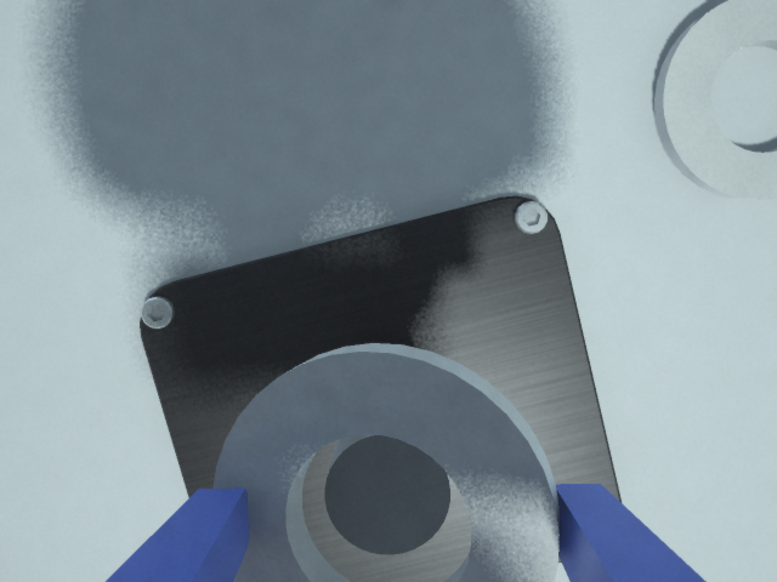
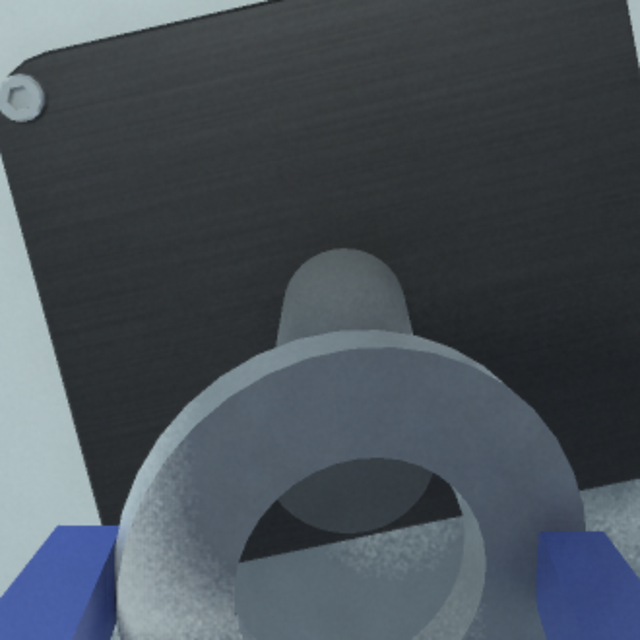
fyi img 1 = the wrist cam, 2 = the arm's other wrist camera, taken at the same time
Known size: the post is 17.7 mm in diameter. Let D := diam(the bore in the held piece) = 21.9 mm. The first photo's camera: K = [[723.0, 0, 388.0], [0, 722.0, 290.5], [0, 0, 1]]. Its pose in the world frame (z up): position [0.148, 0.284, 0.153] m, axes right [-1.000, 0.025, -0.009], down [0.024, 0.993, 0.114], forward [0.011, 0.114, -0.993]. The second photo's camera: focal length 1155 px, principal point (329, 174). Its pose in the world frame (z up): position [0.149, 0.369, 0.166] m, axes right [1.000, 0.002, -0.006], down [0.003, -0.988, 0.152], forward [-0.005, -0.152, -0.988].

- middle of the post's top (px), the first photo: (387, 495)
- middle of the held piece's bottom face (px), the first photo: (386, 508)
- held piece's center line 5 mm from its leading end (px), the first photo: (376, 526)
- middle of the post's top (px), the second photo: (347, 449)
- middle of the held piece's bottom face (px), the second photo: (347, 552)
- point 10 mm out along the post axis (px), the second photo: (349, 492)
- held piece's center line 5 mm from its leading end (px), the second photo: (362, 579)
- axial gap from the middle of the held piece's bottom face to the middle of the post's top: 13.8 mm
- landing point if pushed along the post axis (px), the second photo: (346, 487)
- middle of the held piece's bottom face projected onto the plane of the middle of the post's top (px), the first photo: (388, 468)

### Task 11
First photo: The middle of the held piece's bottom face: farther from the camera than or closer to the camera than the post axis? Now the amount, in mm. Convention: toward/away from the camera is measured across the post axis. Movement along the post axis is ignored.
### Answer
3.9 mm closer

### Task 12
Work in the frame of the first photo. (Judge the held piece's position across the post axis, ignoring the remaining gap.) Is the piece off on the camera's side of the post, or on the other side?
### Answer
the camera's side
